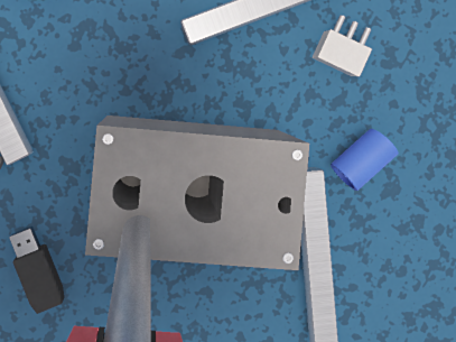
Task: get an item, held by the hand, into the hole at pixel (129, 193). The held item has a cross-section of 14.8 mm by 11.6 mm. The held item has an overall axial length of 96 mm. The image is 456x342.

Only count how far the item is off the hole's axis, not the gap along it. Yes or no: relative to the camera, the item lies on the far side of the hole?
Yes

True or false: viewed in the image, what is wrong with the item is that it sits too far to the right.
True

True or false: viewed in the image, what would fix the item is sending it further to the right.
False

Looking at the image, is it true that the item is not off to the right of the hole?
No
